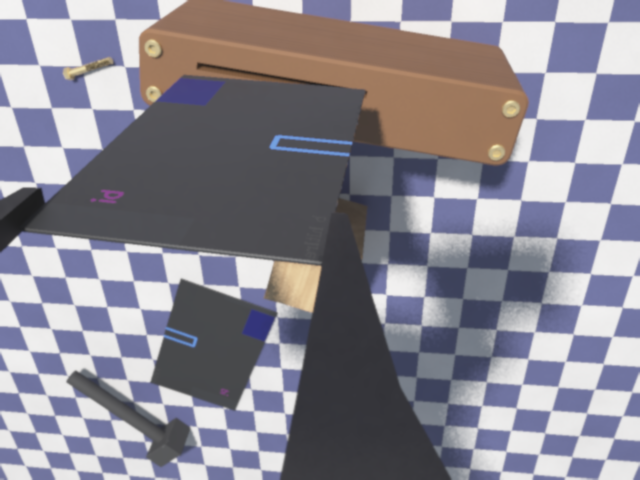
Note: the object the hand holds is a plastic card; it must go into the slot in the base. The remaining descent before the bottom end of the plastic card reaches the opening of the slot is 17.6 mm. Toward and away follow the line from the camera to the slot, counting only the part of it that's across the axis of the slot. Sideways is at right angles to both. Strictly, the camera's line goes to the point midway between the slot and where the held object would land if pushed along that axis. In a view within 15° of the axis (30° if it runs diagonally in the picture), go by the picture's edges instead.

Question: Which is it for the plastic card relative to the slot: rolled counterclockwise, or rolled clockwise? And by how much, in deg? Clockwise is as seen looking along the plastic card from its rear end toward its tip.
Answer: counterclockwise, 6 degrees

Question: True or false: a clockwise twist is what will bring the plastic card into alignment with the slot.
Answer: True

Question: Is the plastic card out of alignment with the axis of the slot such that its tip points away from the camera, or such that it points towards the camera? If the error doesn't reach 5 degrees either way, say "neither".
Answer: neither

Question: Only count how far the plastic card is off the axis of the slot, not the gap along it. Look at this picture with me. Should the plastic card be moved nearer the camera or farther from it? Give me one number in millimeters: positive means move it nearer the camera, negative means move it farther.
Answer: -5 mm

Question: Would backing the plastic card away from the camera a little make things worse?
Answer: No

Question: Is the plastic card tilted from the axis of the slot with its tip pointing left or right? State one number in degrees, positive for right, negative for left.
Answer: 2

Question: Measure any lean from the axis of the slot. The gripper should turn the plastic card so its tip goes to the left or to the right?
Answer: So the tip goes to the left.
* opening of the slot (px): (281, 80)
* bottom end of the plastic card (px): (273, 83)
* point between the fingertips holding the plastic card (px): (185, 208)
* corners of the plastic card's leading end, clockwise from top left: (188, 74), (360, 88), (360, 91), (188, 77)
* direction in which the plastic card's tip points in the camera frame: [0.15, -0.55, 0.82]
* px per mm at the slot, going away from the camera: 3.0
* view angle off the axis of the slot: 21 degrees
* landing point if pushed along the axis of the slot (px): (283, 65)
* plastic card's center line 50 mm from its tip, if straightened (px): (233, 156)
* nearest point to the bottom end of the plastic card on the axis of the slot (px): (271, 99)
